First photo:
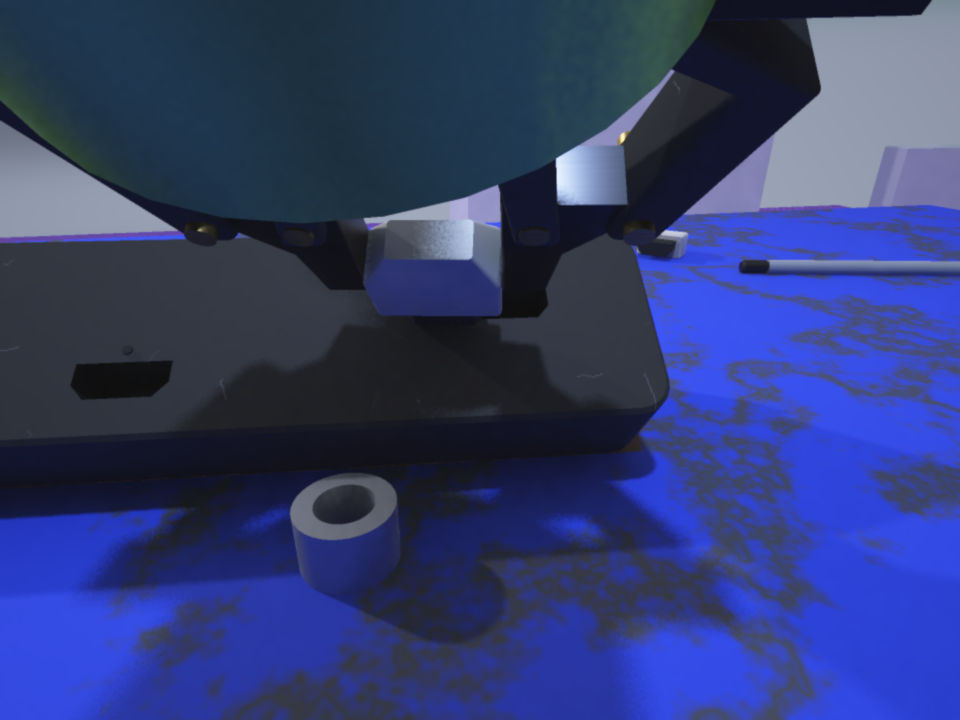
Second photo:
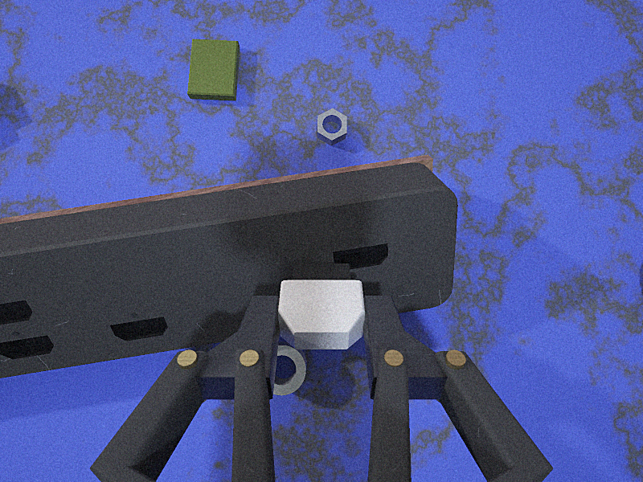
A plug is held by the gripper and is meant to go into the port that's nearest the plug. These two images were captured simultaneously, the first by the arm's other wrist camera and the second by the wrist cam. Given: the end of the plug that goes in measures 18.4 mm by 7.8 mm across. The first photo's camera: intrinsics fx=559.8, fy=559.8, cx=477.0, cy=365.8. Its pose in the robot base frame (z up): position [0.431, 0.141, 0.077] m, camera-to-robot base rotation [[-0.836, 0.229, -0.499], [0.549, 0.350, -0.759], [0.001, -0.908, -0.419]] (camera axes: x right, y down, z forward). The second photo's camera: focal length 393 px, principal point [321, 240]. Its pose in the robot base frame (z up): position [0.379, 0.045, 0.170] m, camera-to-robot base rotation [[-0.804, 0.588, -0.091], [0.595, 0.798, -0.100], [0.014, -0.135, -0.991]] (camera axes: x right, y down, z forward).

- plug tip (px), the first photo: [446, 309]
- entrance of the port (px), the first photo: [507, 303]
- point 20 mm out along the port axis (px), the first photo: [518, 245]
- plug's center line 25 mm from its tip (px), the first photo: [431, 250]
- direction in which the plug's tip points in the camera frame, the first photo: [0.05, 0.33, 0.94]
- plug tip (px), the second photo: [321, 271]
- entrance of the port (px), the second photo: [361, 257]
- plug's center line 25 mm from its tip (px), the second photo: [321, 330]
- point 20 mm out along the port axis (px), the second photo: [374, 293]
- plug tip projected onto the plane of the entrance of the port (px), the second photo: [321, 269]
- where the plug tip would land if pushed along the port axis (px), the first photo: [445, 312]
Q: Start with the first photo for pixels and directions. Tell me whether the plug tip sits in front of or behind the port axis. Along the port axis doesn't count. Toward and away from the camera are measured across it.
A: in front
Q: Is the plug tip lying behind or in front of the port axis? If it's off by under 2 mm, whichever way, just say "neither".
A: in front
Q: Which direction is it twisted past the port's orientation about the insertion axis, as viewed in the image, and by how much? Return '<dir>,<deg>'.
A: clockwise,6.2
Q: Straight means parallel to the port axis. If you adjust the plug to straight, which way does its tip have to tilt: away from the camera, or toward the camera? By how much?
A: Toward the camera, 9.5 degrees
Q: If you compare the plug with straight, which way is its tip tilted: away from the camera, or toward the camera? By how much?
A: Away from the camera, 9.5 degrees
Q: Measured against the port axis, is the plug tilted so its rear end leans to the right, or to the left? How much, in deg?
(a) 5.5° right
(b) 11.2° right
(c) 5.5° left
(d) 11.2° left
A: c
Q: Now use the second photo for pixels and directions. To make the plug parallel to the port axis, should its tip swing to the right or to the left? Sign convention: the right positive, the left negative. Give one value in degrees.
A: -8.1
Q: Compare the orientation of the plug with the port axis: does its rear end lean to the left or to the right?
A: left
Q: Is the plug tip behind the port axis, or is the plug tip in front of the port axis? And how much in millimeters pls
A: 0 mm
